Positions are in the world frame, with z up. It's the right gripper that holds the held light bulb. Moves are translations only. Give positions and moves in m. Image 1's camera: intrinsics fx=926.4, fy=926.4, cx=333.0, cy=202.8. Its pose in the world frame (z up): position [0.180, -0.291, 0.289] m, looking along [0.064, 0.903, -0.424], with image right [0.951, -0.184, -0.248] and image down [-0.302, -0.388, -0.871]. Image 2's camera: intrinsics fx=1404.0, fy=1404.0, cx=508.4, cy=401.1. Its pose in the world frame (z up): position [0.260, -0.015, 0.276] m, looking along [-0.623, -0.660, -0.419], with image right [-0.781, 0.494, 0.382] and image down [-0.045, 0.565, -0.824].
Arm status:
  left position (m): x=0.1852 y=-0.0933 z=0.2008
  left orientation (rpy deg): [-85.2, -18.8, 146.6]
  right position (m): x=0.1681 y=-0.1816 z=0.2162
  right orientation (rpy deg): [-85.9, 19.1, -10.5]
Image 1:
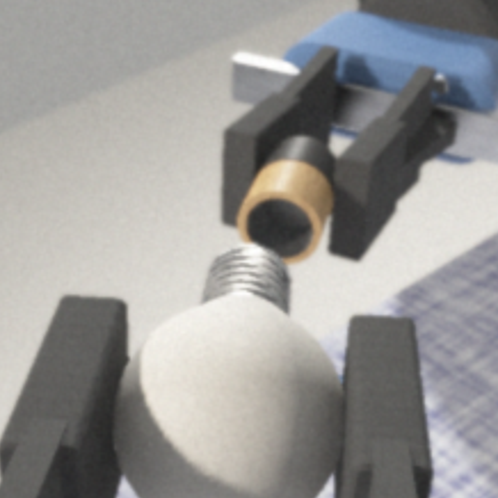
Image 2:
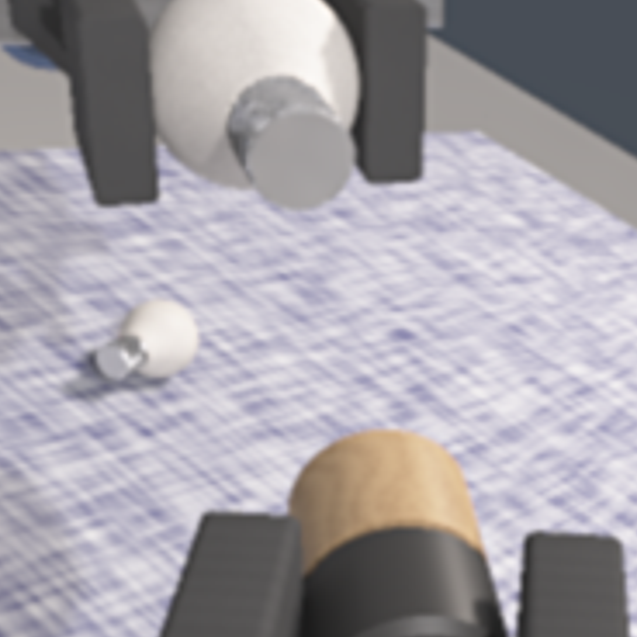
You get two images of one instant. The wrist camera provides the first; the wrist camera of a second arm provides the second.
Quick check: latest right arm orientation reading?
[-85.9, 19.1, -10.5]
